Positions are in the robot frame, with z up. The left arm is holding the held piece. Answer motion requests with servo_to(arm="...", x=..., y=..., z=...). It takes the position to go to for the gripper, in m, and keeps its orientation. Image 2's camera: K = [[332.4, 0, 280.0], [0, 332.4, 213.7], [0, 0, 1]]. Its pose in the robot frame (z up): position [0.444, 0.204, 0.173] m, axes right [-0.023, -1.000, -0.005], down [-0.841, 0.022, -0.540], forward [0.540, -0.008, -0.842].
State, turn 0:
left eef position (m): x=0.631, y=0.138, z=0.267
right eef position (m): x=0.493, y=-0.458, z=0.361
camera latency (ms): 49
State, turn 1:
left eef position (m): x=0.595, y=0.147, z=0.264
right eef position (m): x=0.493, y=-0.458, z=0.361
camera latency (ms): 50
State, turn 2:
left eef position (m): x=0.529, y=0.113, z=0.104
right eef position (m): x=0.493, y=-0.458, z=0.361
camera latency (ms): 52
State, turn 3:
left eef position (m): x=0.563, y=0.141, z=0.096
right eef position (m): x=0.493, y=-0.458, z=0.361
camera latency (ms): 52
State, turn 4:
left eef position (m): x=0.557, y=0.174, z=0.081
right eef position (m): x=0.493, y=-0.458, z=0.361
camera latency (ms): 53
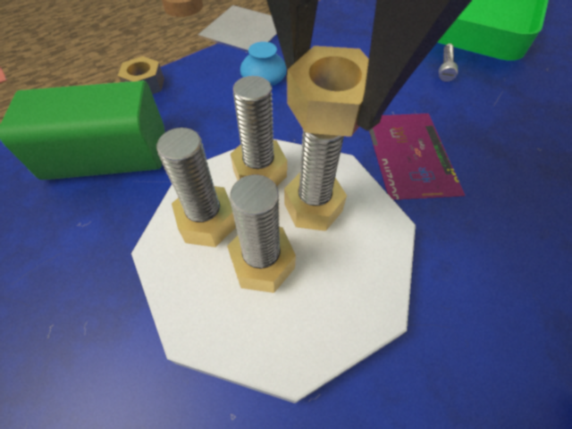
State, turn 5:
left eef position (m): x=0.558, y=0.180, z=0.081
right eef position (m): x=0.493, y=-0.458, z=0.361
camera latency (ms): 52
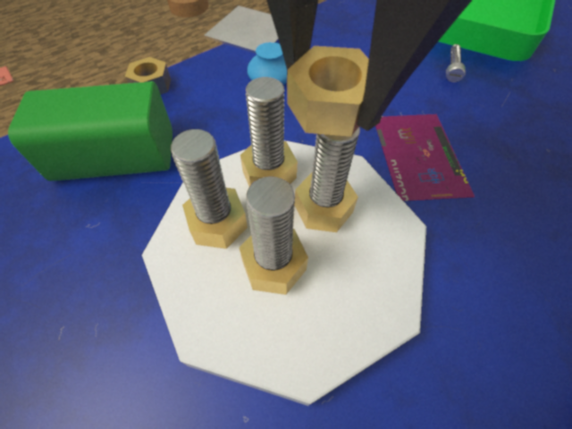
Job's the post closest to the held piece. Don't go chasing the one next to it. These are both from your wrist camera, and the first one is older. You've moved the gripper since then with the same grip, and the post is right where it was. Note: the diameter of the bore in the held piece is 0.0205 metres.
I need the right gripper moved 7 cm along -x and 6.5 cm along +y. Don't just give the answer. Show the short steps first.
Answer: Now at x=0.493, y=-0.458, z=0.361
Move by x=-0.070, y=0.065, z=0.000
x: 0.493 - 0.070 = 0.423
y: -0.458 + 0.065 = -0.393
z: 0.361 + 0.000 = 0.361
Answer: servo_to(arm="right", x=0.423, y=-0.393, z=0.361)

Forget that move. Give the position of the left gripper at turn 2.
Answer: x=0.529, y=0.113, z=0.104
